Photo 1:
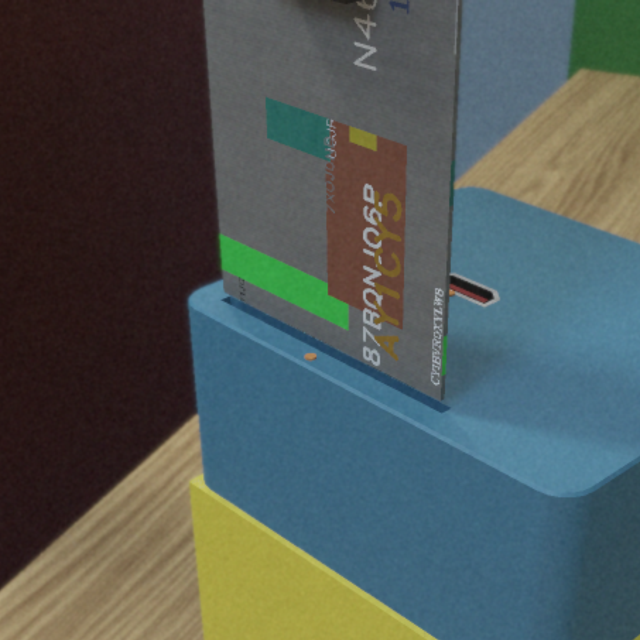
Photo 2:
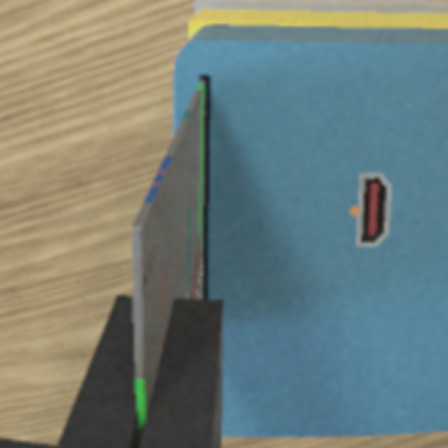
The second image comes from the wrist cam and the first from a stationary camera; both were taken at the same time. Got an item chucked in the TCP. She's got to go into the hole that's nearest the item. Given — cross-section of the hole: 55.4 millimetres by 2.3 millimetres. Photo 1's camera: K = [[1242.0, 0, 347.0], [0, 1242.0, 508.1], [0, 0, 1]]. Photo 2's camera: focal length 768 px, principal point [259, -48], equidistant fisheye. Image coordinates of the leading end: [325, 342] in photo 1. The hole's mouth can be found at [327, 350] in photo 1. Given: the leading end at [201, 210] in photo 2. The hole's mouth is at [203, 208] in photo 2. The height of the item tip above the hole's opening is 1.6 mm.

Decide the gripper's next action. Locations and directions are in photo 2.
It's lined up and straight, so guide it straight in.
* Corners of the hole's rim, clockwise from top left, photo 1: [220, 300], [230, 296], [451, 407], [441, 413]
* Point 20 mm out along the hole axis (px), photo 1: [326, 240]
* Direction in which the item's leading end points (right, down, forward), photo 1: [0.01, 0.81, 0.59]
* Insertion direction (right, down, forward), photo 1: [0.00, 0.81, 0.59]
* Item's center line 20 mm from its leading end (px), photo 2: [193, 245]
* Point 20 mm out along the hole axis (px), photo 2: [196, 242]
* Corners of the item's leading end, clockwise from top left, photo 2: [200, 86], [205, 86], [202, 322], [198, 322]
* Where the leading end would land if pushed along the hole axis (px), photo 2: [201, 208]
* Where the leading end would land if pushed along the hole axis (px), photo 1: [326, 350]
